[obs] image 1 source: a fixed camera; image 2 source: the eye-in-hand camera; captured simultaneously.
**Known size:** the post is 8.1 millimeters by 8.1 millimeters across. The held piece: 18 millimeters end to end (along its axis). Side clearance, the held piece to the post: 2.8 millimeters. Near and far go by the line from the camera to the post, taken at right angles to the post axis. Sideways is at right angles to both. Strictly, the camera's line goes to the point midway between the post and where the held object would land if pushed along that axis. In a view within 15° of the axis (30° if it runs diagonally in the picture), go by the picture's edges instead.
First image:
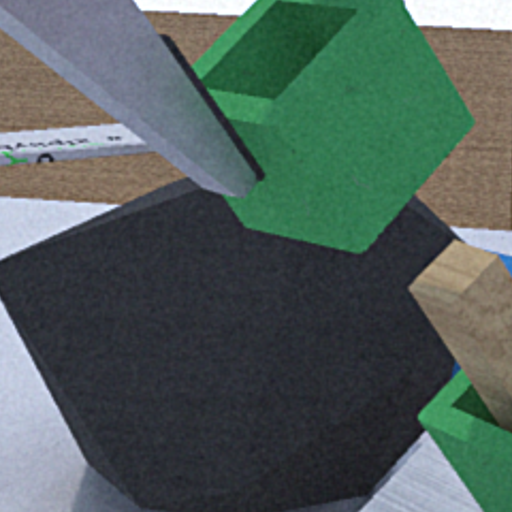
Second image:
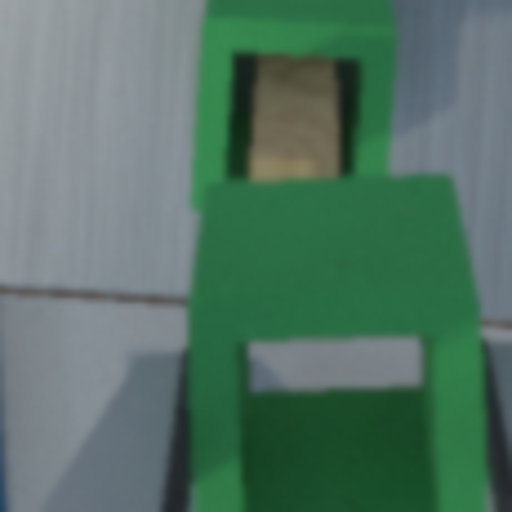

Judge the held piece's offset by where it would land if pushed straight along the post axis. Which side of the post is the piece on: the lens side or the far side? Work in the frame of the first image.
the lens side
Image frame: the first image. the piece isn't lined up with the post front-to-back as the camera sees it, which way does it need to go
back, away from the camera
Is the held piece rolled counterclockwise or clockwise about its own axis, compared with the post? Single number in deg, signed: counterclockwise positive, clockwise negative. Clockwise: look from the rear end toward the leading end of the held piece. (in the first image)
5.9
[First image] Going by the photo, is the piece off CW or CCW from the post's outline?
It's off 5.9° CCW.
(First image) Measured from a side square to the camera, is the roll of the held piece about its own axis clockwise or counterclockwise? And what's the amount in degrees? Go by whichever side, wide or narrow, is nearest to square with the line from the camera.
Counterclockwise, 27.8°
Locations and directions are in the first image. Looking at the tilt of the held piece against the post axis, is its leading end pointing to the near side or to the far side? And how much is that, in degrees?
0.0°
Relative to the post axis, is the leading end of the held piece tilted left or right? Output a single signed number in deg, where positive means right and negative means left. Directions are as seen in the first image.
0.0
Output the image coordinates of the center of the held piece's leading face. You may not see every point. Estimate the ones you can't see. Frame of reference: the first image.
(359, 175)
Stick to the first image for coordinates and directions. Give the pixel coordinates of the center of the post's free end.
(452, 271)
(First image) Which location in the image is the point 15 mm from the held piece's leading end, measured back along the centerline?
(290, 71)
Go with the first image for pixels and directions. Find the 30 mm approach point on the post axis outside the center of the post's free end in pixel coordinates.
(324, 72)
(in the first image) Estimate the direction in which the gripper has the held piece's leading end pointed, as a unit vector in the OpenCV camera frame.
[0.43, 0.67, 0.61]
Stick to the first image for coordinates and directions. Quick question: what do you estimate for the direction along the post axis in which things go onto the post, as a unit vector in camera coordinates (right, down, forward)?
[0.43, 0.67, 0.61]
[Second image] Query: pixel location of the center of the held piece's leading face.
(333, 302)
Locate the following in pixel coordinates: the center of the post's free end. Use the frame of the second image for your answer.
(292, 203)
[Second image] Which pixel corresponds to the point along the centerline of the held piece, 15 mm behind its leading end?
(337, 412)
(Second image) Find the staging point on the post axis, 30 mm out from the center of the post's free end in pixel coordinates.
(290, 392)
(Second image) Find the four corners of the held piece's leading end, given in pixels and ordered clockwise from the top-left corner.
(202, 180), (454, 171), (464, 425), (211, 434)
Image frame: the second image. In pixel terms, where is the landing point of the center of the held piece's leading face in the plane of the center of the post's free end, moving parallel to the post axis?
(329, 198)
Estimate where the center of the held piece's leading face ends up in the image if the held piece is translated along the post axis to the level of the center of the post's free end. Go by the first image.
(437, 293)
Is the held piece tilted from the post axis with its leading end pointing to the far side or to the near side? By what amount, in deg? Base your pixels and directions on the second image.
0.0°
